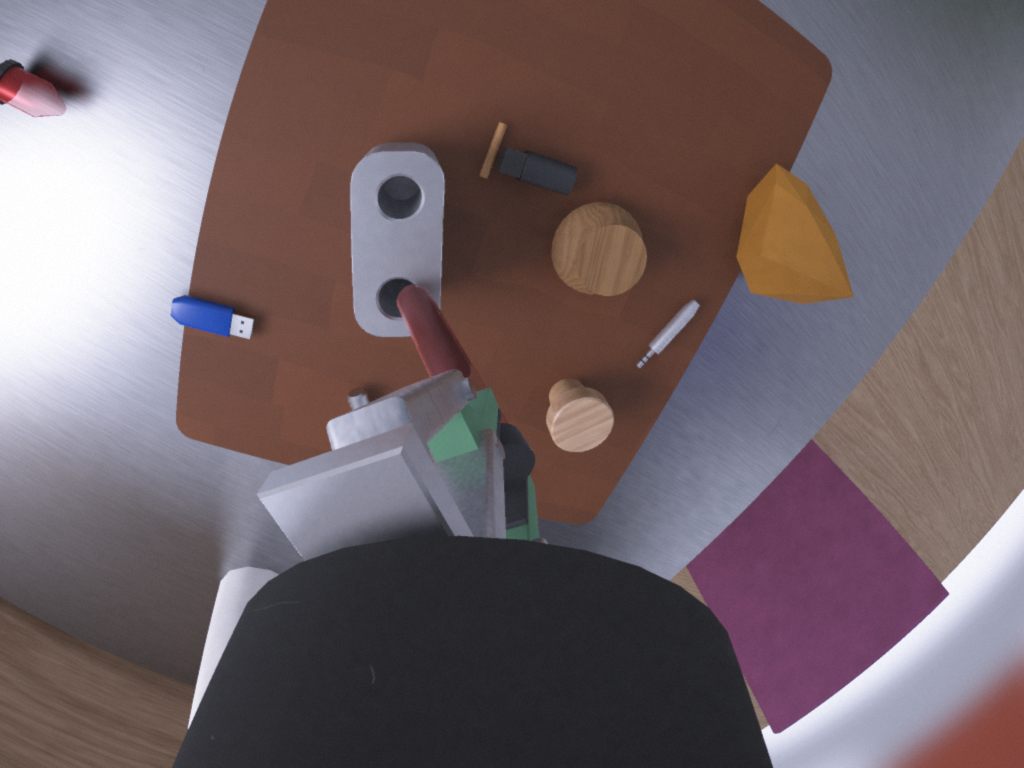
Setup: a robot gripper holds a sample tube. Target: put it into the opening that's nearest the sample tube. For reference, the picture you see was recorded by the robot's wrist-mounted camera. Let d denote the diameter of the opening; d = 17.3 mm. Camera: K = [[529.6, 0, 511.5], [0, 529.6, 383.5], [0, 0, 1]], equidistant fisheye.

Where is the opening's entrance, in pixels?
(399, 299)
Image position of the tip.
(413, 298)
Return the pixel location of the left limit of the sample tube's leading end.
(397, 300)
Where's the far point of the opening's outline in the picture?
(399, 318)
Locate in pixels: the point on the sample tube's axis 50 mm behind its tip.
(447, 363)
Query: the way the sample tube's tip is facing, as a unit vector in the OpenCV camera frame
[-0.38, -0.55, 0.74]
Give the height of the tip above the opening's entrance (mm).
2.6 mm
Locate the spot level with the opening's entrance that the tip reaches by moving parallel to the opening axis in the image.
(413, 296)
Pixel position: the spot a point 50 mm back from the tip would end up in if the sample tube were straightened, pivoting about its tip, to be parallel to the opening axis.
(415, 353)
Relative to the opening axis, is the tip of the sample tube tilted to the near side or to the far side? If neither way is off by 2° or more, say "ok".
near side
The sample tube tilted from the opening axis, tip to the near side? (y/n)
yes
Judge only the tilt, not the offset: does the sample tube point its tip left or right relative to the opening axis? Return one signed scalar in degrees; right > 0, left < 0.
-12
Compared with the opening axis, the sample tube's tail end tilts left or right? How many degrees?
right, 12°
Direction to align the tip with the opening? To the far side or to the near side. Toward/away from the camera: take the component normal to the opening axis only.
far side
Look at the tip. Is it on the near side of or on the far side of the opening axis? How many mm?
near side, 1.1 mm
